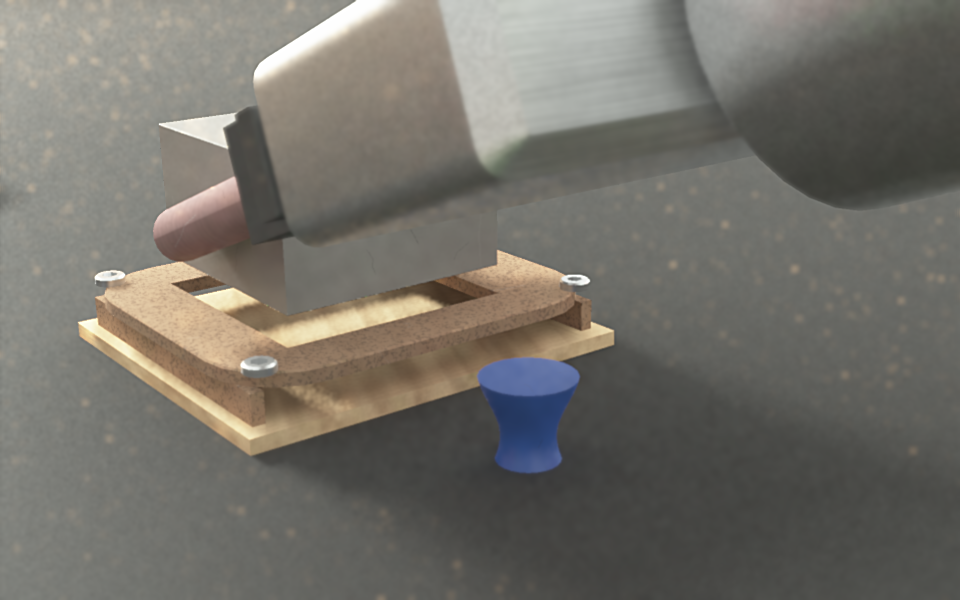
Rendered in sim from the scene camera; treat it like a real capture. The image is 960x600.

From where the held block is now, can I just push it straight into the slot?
Yes. It's lined up and straight, so slide it straight in.
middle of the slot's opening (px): [331, 288]
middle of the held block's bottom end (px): [331, 260]
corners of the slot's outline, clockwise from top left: [170, 283], [366, 241], [498, 293], [287, 347]
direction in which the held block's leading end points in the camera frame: [0.01, 0.95, 0.33]
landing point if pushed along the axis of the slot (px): [332, 287]
